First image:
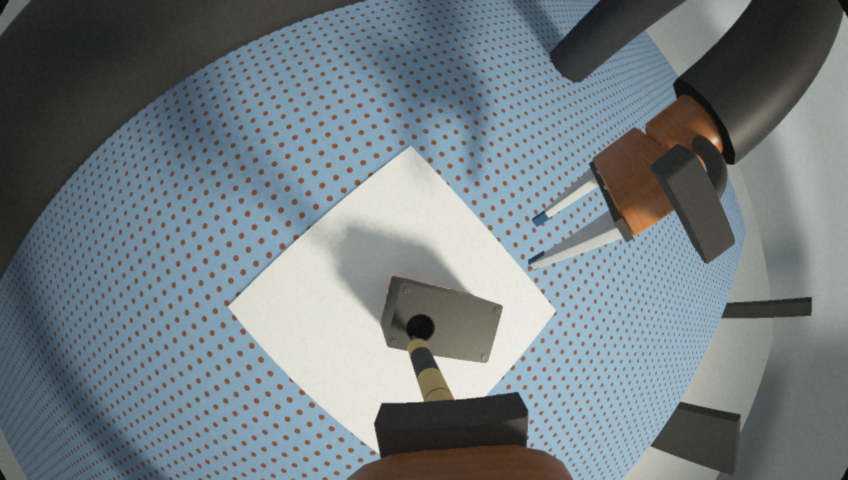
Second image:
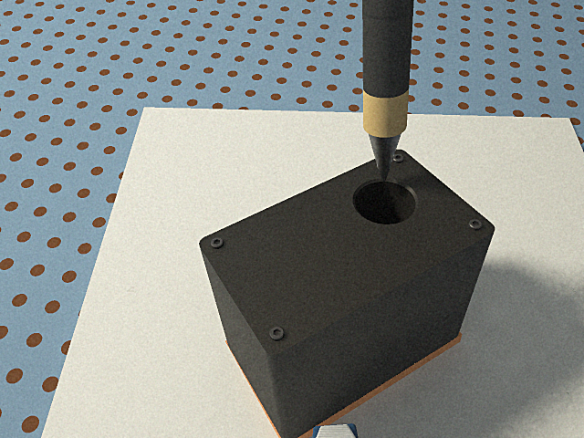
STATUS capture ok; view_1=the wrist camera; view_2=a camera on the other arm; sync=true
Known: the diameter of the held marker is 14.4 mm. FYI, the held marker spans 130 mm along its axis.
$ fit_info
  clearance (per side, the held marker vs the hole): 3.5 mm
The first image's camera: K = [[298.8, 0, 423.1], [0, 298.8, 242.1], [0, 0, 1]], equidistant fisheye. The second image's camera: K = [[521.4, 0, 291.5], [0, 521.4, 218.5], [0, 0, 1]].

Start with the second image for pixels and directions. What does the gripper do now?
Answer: Swing the held marker's tail end 3 deg right and 5 deg towards the camera, pivoting on its leading end. Move the held marker 8.2 mm towards the camera. Then push it straight in.
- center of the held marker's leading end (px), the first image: (413, 336)
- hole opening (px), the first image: (420, 328)
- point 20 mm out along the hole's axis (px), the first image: (425, 334)
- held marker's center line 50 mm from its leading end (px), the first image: (424, 365)
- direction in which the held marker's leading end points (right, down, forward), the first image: [-0.17, -0.06, 0.98]
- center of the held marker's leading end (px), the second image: (383, 180)
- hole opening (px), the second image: (385, 200)
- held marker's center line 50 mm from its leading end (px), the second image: (386, 49)
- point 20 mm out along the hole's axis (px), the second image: (389, 157)
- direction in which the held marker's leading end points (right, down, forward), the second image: [0.10, 0.74, 0.67]
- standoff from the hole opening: 1.9 mm
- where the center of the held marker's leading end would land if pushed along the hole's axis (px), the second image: (383, 184)
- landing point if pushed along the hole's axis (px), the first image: (412, 335)
